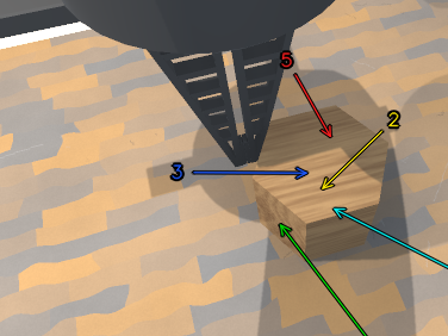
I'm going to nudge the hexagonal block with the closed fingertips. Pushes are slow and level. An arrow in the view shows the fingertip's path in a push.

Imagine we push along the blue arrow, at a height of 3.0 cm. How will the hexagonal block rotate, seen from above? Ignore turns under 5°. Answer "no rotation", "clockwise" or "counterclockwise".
no rotation

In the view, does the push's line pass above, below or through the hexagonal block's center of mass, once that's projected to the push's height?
Through it

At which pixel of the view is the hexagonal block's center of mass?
(319, 185)

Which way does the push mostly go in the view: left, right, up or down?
right

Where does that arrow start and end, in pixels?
From (193, 172) to (306, 173)
